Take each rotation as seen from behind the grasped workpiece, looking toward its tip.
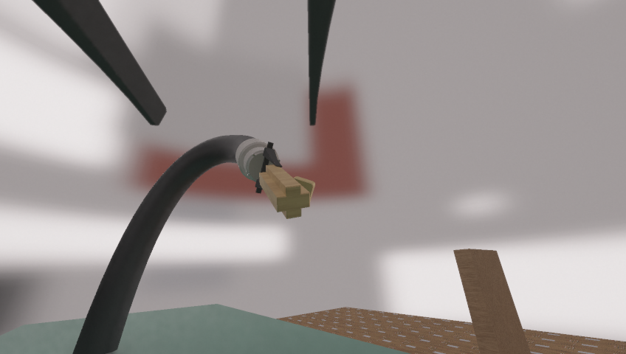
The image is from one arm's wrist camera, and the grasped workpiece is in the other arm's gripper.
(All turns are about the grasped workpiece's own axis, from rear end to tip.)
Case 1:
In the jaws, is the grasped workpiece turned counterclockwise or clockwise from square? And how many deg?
17 deg clockwise

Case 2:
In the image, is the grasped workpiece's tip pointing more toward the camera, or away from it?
toward
